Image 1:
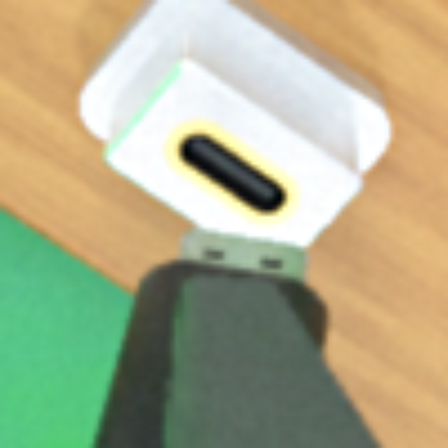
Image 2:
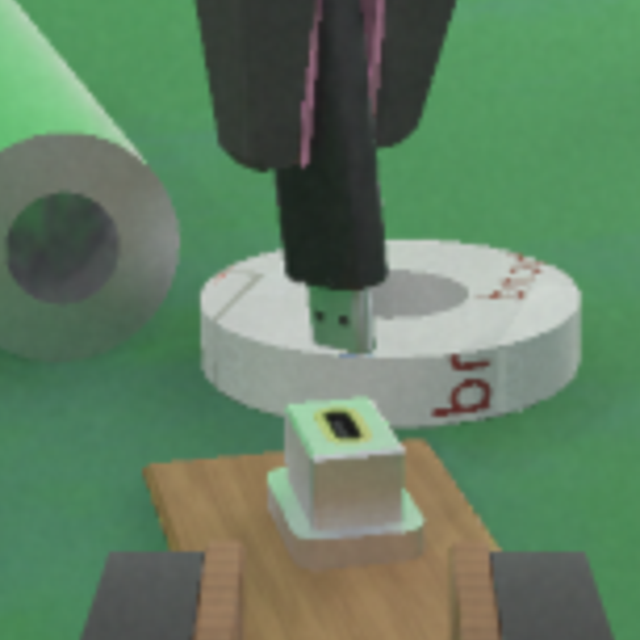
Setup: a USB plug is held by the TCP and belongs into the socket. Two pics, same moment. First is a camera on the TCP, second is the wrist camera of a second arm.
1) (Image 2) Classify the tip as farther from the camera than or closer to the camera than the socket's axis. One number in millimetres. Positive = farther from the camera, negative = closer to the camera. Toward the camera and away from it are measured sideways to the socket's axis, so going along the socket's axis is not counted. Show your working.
Image 2: tip at (344, 347), socket at (342, 425)
Image 1: tip at (245, 248), socket at (232, 173)
Let g be the gap along the axis, d the offset away from image 2's camera, and s the offset to the right in image 2
s ≈ 0.3 mm
In image 2 it looks 7.7 mm out along the axis: 0.93 g + 0.36 d = 7.7
In image 1 it looks 4.8 mm out along the axis: 0.47 g - 0.66 d - 0.59 s = 4.8
Solving: g = 8.8 mm, d = -1.3 mm
Answer: -1.3
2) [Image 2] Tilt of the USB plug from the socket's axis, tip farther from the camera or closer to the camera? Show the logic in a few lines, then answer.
Tip at (344, 347)
20 mm back along its center line: (323, 149)
If it were straight, that would be at (342, 150)
The difference has a component of 2.6 px farther from the camera
At about 2.59 px/mm, that's 2.6 / 2.59 = 1.0 mm
Its back end leans asin(1.0 / 20) = 3° that way, so its tip points closer to the camera
Answer: Closer
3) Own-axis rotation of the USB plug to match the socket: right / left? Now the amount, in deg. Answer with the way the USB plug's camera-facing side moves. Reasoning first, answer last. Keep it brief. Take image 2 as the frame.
Across its tip, its midline runs from (335, 350) to (353, 344)
Matched to the socket, that would run from (332, 349) to (356, 345)
So it's rolled about 30° right
Answer: Left, 30 degrees
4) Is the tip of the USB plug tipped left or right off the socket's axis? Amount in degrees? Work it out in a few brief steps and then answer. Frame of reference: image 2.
Tip at (344, 347)
20 mm back along its center line: (323, 149)
If it were straight, that would be at (342, 150)
The difference has a component of 19.2 px left
At about 10.33 px/mm, that's 19.2 / 10.33 = 1.9 mm
Its back end leans asin(1.9 / 20) = 5° that way, so its tip points right
Answer: Right, 5 degrees
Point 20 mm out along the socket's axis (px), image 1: (227, 330)
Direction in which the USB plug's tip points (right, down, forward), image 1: [0.20, -0.56, 0.80]
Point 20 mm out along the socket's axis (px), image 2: (340, 235)
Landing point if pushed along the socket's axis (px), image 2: (345, 429)
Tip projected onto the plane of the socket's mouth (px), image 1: (247, 184)
